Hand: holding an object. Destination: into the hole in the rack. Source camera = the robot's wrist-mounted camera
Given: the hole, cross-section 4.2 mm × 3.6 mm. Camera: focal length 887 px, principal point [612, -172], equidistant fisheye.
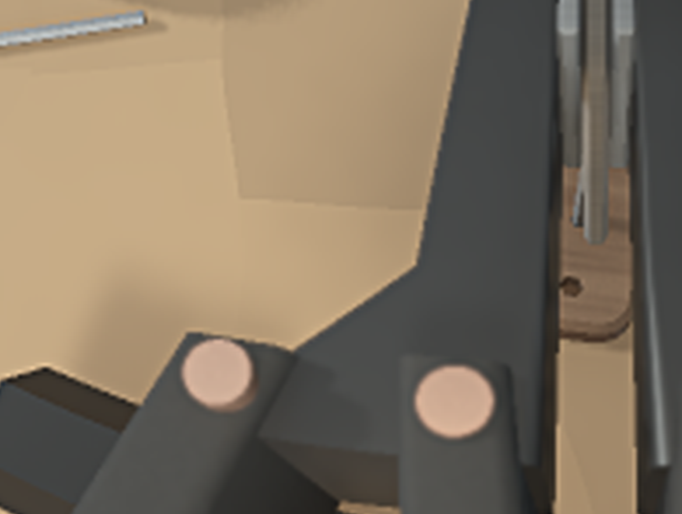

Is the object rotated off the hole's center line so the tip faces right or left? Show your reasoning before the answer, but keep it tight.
Tip at [595, 236]
30 mm back along its center line: [596, 121]
If it were straight, that would be at [618, 132]
The difference has a component of 23.7 px left
At about 8.48 px/mm, that's 23.7 / 8.48 = 2.8 mm
Its rear end leans asin(2.8 / 30) = 5° that way, so its tip points right
Answer: right

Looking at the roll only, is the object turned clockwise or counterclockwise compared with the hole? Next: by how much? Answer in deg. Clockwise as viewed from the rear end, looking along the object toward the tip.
Can't tell exactly from this view: somewhere between 17° clockwise and 28° counterclockwise. A closer look or another angle would help.

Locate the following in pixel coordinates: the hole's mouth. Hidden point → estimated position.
[571, 286]

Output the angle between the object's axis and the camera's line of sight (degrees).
28°

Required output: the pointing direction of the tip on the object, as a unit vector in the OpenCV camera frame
[-0.01, 0.81, 0.59]

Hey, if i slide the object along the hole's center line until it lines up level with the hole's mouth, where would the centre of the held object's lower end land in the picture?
[583, 296]

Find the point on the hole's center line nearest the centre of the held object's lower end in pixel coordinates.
[582, 225]
